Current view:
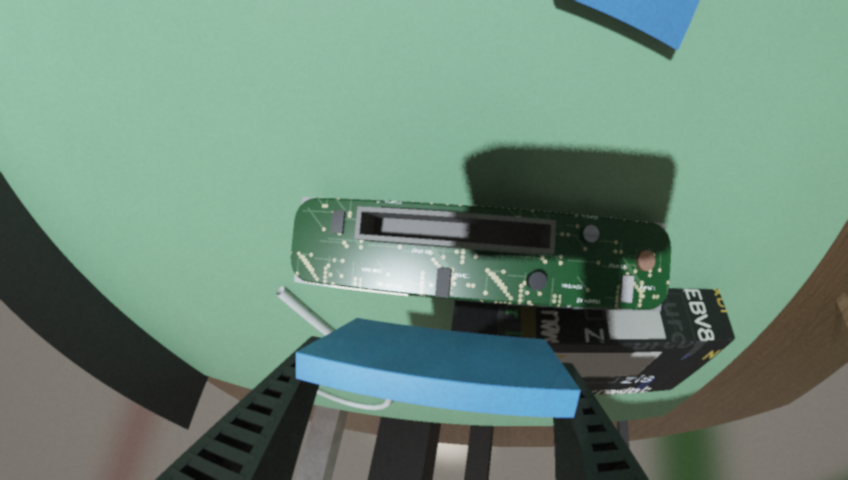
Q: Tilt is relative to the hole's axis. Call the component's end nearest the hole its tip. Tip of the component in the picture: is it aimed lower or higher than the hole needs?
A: higher

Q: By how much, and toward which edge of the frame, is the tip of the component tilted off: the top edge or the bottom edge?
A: 2° toward the top edge

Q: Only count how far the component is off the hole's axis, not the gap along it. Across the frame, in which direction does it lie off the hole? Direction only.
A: left

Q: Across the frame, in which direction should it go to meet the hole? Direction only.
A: right

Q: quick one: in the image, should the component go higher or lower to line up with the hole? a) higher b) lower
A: a

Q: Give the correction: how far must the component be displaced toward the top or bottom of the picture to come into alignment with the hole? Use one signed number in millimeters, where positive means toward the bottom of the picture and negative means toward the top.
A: -34 mm
